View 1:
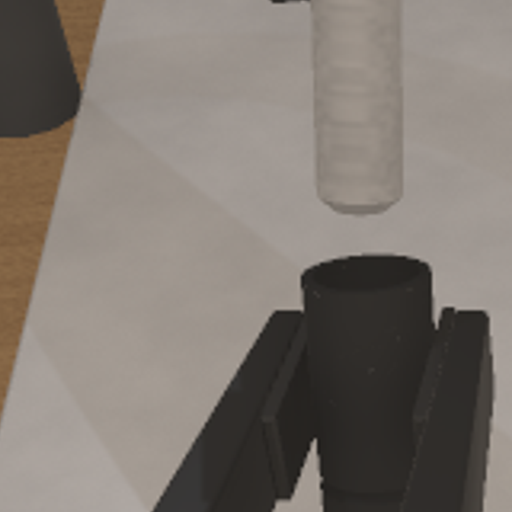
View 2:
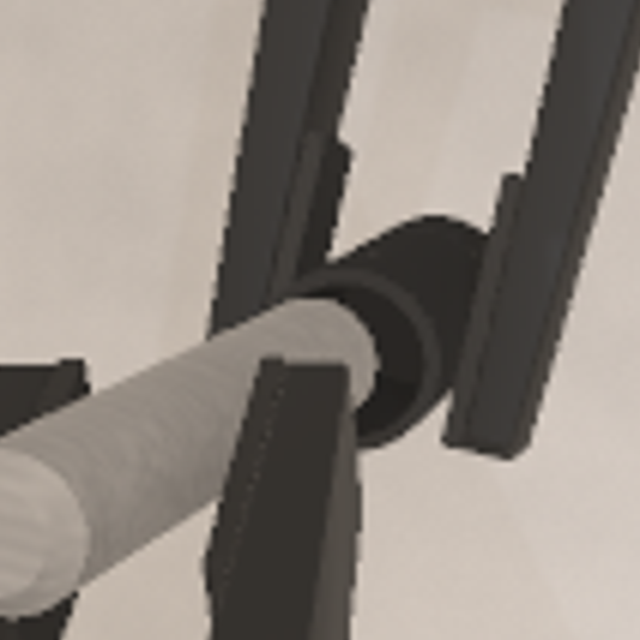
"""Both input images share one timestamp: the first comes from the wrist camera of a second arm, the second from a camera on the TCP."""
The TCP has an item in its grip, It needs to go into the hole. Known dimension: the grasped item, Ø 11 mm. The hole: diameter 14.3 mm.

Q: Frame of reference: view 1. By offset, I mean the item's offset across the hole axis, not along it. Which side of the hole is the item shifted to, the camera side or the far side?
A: The camera side, 2.1 mm.

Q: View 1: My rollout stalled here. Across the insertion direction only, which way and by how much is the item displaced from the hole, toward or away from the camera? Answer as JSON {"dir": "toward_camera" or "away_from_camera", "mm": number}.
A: {"dir": "toward_camera", "mm": 2.1}

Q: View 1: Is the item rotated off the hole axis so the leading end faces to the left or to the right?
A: Left

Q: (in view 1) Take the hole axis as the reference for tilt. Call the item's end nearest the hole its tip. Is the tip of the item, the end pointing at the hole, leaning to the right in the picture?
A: No
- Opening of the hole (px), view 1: (366, 273)
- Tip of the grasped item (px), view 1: (360, 208)
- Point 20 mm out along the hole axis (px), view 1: (354, 125)
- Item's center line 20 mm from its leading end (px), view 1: (357, 53)
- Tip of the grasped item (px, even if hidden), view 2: (321, 356)
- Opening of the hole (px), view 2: (347, 360)
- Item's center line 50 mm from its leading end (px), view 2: (94, 483)
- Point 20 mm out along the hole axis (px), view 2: (288, 402)
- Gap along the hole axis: 9.5 mm
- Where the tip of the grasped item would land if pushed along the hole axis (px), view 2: (347, 338)
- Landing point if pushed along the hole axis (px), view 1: (365, 277)
